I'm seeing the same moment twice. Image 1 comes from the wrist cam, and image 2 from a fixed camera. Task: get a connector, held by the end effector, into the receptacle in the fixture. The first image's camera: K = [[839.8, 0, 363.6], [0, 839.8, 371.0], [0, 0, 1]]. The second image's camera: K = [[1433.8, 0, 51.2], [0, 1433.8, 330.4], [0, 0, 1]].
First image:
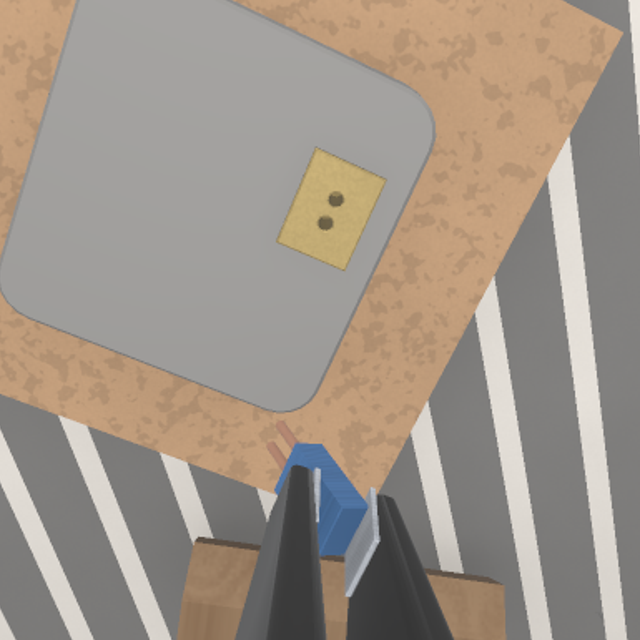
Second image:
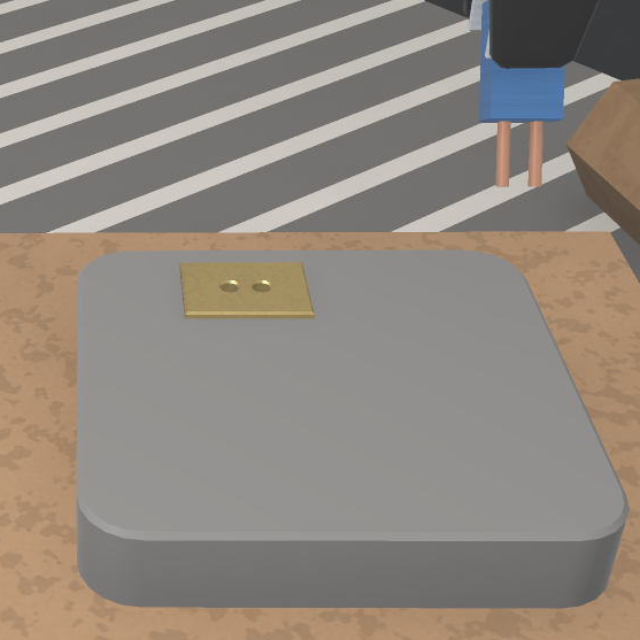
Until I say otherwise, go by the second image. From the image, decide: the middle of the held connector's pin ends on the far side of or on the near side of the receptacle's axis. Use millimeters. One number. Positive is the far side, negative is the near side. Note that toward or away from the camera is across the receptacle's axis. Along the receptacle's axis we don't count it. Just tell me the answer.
16.4

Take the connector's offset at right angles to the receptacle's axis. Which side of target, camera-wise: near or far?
Far.

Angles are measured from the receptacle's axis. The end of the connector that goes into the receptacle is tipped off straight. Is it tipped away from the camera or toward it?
toward
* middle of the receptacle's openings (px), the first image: (330, 212)
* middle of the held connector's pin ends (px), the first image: (275, 435)
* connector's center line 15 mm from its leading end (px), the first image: (308, 482)
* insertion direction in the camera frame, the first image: [-0.03, -0.40, 0.92]
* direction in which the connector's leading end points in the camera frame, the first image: [-0.49, -0.54, 0.69]
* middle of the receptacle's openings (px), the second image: (245, 286)
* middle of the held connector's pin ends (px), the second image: (518, 186)
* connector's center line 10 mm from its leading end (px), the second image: (520, 122)
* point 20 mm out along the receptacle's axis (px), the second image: (254, 175)
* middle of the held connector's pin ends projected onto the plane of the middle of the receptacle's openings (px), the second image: (503, 263)
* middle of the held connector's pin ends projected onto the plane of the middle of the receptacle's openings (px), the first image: (279, 403)
